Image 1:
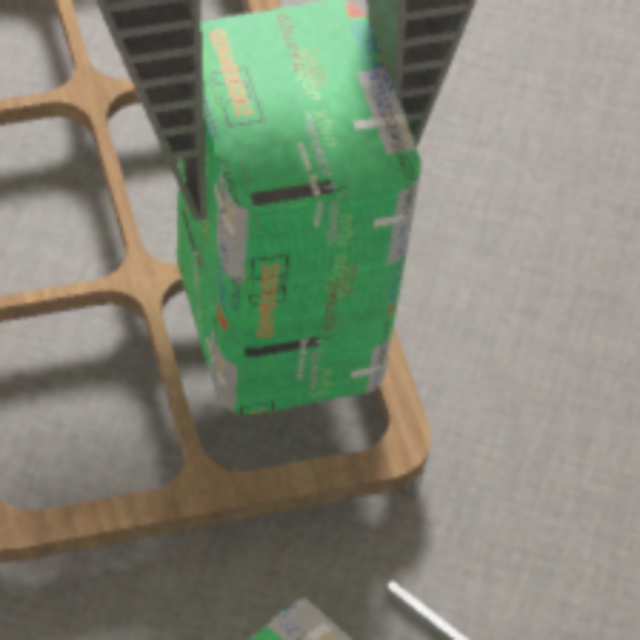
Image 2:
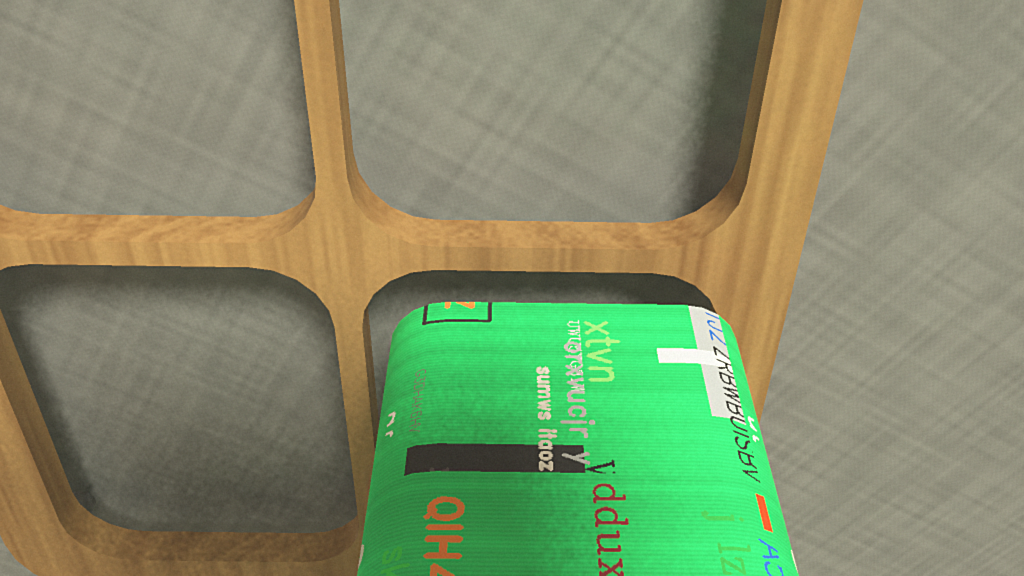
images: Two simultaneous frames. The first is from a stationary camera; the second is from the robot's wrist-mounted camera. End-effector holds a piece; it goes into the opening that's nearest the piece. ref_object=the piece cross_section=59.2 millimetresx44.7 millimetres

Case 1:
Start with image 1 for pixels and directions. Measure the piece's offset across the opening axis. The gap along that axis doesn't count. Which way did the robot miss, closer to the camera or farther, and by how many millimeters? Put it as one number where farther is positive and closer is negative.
+7 mm
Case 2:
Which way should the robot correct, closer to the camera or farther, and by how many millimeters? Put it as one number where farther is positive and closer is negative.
-7 mm
